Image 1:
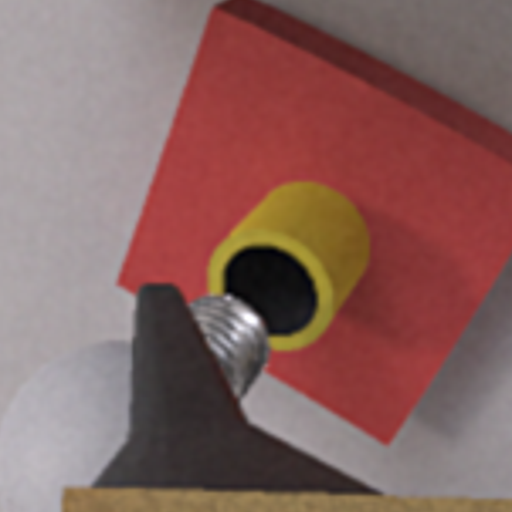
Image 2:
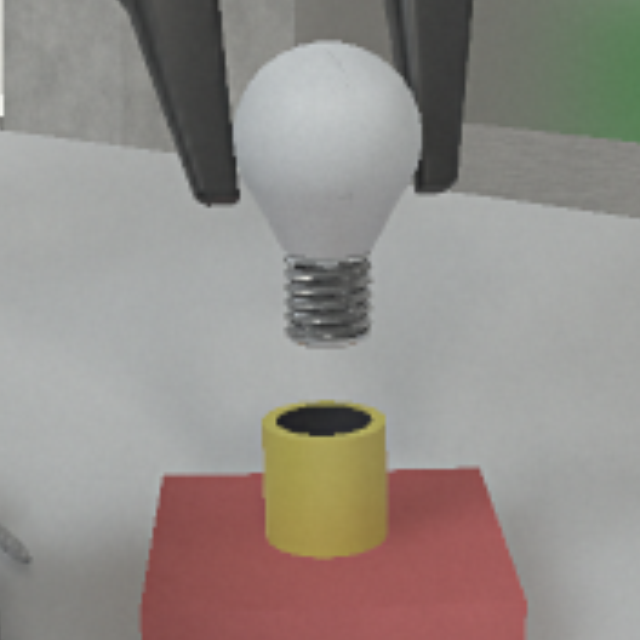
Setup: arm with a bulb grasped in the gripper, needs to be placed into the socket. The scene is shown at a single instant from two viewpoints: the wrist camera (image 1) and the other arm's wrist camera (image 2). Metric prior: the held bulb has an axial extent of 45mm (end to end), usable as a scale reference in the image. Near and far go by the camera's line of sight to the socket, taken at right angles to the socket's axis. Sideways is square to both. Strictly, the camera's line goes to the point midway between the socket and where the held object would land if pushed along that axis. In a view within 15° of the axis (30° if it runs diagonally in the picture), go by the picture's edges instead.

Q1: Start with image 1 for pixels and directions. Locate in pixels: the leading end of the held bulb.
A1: (225, 337)
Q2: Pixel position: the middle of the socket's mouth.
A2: (269, 291)
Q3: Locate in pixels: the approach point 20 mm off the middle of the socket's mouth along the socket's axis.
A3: (215, 357)
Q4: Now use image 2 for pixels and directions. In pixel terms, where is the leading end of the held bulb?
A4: (328, 336)
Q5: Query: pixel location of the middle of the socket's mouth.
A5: (323, 419)
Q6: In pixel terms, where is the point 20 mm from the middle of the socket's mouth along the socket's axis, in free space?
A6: (322, 296)
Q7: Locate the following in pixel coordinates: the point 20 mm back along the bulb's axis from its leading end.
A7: (327, 209)
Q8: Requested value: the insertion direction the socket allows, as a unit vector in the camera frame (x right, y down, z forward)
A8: [-0.04, 0.97, 0.24]
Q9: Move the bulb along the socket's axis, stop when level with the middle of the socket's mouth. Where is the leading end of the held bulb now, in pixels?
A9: (329, 421)
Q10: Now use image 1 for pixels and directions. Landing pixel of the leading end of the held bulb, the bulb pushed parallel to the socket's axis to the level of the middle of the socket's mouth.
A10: (261, 292)
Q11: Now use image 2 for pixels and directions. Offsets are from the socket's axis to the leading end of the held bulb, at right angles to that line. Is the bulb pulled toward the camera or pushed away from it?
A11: pulled
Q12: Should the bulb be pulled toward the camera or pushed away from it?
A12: pushed
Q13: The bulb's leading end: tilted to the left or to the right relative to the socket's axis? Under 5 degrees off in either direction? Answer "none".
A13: none
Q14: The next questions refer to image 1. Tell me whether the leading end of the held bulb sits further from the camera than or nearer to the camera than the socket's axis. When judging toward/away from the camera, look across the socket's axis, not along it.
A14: further
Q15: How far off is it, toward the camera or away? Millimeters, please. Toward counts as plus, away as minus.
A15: -1.0 mm
